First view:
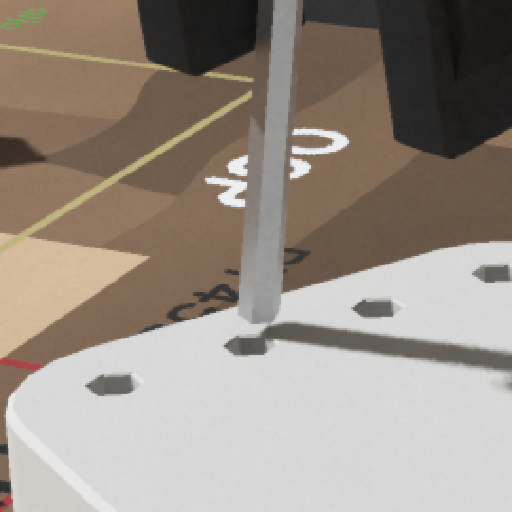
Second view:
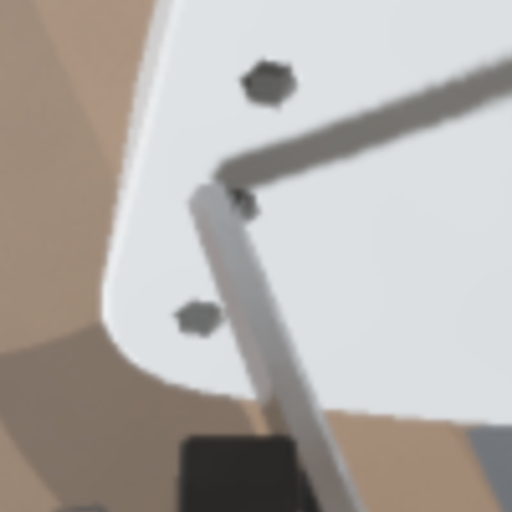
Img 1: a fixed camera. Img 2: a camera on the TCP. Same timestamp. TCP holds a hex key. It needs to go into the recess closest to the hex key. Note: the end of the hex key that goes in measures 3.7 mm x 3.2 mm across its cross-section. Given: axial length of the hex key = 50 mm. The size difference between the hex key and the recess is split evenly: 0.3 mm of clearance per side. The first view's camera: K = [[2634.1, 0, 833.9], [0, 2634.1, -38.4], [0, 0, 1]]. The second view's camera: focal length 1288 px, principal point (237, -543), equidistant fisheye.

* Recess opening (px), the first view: (251, 344)
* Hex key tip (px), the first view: (258, 314)
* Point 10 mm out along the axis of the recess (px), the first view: (244, 237)
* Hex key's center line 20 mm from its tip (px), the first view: (271, 126)
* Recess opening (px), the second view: (234, 210)
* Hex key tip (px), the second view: (209, 196)
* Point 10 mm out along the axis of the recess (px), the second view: (231, 291)
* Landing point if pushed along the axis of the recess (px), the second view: (210, 186)
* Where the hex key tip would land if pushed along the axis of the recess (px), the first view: (259, 329)

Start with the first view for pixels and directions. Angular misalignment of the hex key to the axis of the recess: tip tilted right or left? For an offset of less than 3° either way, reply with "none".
Left

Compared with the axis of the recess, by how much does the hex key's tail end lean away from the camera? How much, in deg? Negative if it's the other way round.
-15

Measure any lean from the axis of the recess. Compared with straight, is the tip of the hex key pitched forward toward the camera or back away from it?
The tip is pitched back away from the camera.

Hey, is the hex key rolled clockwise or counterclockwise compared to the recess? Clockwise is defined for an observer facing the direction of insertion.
Counterclockwise

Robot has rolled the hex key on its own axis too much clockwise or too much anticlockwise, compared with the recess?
anticlockwise

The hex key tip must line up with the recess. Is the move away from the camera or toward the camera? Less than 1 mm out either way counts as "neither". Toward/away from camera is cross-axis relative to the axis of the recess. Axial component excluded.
Toward

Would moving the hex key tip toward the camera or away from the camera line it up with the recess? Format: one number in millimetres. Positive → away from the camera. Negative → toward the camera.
-3.0

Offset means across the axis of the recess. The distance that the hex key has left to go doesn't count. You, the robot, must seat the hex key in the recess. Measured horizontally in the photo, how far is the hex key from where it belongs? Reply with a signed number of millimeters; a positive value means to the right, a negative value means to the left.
+0.8 mm

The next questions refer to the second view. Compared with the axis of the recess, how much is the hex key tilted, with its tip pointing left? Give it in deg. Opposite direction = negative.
+15

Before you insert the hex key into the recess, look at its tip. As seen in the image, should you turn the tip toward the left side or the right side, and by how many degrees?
The right side, 15 degrees

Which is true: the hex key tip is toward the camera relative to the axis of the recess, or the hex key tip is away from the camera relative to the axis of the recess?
Toward

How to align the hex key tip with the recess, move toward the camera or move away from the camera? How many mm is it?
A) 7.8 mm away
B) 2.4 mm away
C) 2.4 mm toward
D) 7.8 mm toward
B
